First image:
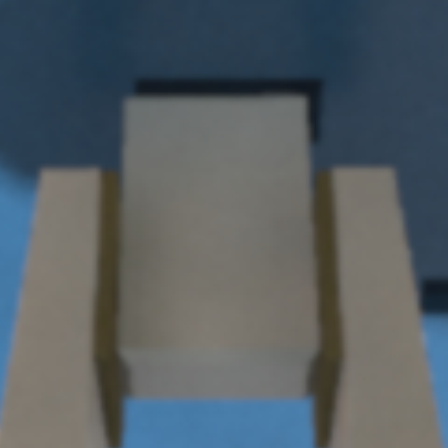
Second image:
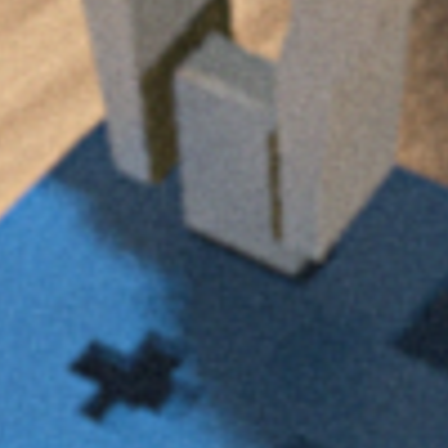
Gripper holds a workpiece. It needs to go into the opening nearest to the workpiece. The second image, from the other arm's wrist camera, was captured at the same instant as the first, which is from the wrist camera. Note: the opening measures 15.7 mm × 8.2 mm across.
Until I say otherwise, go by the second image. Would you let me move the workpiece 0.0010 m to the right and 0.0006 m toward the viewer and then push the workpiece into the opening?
No. Swing the workpiece's rear end 3° to the right and 5° away from the viewer, pivoting on its tip. Then make that move, and guide it straight in.
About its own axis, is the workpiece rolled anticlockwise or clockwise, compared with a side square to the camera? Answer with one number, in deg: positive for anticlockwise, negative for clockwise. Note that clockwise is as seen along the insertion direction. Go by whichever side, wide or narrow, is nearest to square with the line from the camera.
-34
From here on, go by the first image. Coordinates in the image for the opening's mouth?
[228, 112]
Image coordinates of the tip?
[215, 116]
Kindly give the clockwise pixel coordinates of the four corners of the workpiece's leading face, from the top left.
[136, 97], [294, 95], [291, 135], [139, 136]
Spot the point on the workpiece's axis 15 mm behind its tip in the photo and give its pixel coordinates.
[217, 271]
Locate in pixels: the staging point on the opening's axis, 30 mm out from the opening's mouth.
[233, 426]
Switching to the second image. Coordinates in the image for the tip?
[257, 233]
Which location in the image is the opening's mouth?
[265, 240]
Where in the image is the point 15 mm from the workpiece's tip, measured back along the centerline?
[253, 138]
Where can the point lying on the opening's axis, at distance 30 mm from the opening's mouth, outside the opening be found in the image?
[272, 24]
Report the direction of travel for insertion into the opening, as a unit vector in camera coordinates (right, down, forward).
[-0.02, 0.56, 0.83]
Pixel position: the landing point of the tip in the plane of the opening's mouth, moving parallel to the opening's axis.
[257, 236]
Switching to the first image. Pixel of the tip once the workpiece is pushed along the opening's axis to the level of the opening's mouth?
[215, 112]
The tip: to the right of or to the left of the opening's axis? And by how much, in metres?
0.0011 m left
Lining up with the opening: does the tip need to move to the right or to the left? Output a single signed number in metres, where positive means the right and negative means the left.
+0.0011
